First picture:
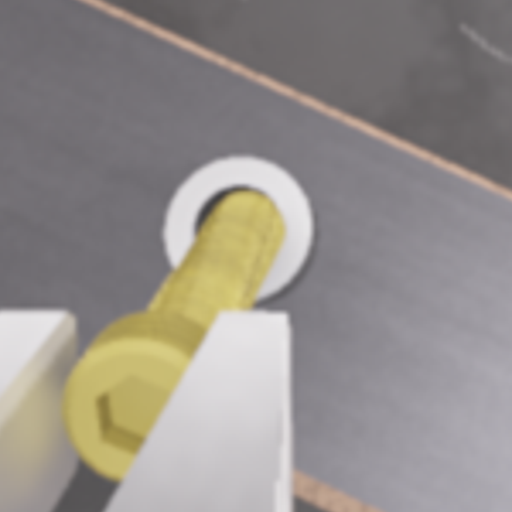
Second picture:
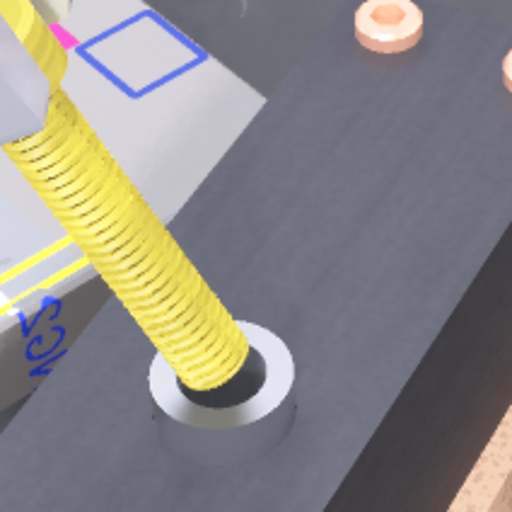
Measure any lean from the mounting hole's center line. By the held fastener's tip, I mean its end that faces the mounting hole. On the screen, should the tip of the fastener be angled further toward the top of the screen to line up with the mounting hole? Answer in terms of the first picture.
No
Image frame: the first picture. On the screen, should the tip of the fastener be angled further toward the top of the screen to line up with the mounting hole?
No
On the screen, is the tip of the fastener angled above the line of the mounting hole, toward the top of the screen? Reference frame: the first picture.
Yes
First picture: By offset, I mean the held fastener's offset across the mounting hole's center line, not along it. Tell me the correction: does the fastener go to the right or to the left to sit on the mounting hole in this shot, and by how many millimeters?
To the left, 1.3 millimeters
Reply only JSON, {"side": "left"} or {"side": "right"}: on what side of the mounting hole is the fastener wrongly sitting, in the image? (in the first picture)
{"side": "right"}
